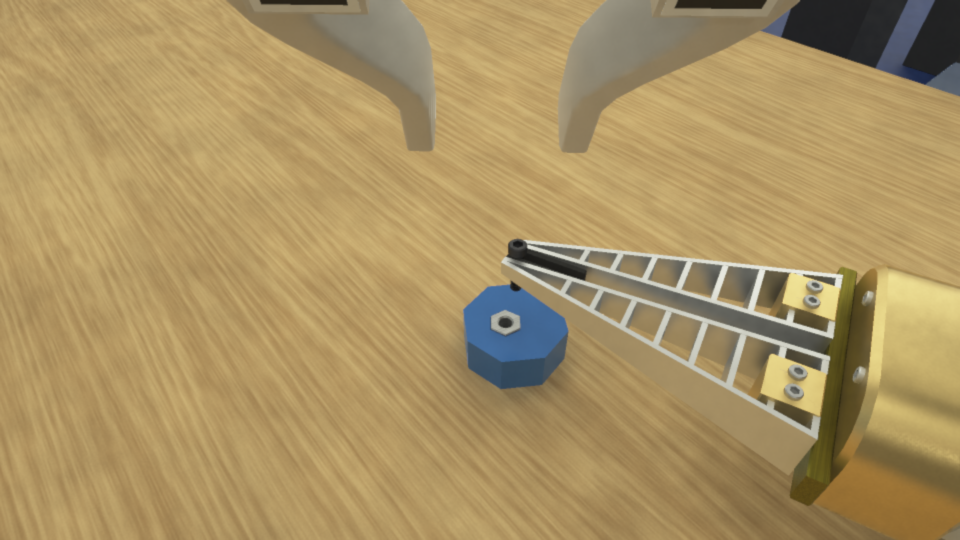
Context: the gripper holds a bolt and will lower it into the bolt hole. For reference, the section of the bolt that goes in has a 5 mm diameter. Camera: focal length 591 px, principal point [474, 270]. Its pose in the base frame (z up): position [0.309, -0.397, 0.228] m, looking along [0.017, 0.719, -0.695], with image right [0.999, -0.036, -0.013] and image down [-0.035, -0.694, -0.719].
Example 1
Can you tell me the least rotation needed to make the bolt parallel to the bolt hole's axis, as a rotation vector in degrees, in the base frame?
[1, 0, 0]

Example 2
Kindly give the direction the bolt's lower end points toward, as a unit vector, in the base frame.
[0.00, -0.02, -1.00]

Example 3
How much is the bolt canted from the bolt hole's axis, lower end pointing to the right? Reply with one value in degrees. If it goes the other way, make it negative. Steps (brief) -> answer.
Lower end at [515, 287]
20 mm back along its center line: [517, 251]
If it were straight, that would be at [517, 252]
The difference has a component of 0.2 px to the left
At about 2.52 px/mm, that's 0.2 / 2.52 = 0.1 mm
Its back end leans asin(0.1 / 20) = 0° that way
=> 0

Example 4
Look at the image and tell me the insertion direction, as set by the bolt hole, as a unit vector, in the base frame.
[0.00, 0.00, -1.00]

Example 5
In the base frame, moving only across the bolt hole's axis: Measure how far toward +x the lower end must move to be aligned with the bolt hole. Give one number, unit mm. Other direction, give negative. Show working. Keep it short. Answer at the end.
Move to the right ≈ -3.9 mm, along [0.99, -0.11, 0.00]
Move further from the camera ≈ 1.4 mm, along [0.11, 0.99, 0.00]
x: -3.9 × 0.99 + 1.4 × 0.11 = -3.7 mm
=> -3.7
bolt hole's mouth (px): [505, 321]
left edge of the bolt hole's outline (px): [498, 321]
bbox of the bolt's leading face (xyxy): [510, 283, 521, 291]
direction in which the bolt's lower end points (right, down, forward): [0.01, 0.73, 0.68]

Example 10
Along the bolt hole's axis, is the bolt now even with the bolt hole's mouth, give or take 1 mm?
no
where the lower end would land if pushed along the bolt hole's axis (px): [514, 324]
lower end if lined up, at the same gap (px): [506, 284]
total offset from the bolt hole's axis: 4.1 mm
